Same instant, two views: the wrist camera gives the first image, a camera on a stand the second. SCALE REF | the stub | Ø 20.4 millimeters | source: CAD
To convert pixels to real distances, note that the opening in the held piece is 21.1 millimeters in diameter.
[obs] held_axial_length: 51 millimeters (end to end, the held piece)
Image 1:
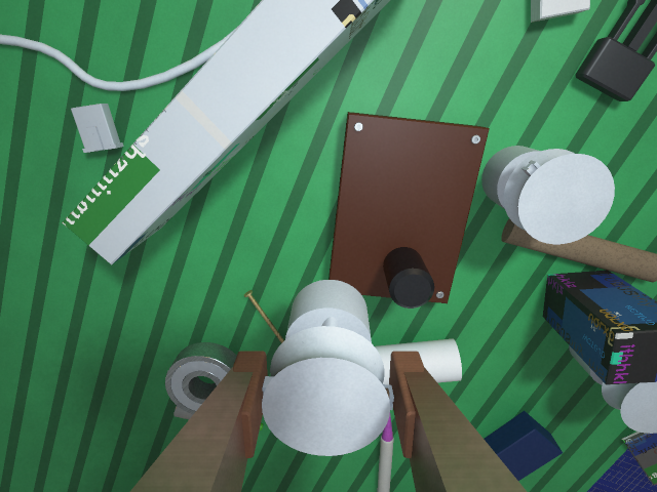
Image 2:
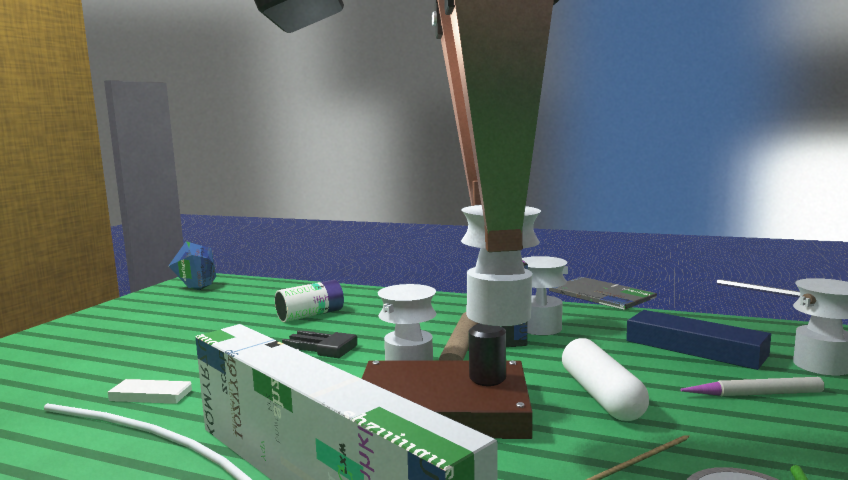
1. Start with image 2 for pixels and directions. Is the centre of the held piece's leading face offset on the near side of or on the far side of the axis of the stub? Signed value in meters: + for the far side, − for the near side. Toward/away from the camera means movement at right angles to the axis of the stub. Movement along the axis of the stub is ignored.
-0.036
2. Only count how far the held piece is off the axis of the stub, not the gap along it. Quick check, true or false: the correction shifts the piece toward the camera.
False
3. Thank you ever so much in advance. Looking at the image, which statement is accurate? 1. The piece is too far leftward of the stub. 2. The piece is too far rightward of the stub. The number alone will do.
2
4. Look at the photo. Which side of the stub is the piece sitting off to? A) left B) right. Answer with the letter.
B
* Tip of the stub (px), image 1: (412, 290)
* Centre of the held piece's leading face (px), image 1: (329, 312)
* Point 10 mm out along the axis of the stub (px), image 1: (416, 301)
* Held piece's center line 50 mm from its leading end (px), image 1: (325, 406)
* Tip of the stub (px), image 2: (487, 327)
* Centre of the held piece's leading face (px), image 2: (498, 315)
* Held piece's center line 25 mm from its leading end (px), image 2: (499, 265)
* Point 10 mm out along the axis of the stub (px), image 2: (487, 310)
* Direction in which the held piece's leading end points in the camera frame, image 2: [0.00, 0.98, 0.20]
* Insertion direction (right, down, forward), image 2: [0.03, 0.98, 0.20]
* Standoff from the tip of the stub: 0.019 m
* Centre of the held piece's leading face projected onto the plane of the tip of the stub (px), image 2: (498, 353)
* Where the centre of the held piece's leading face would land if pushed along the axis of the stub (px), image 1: (330, 291)
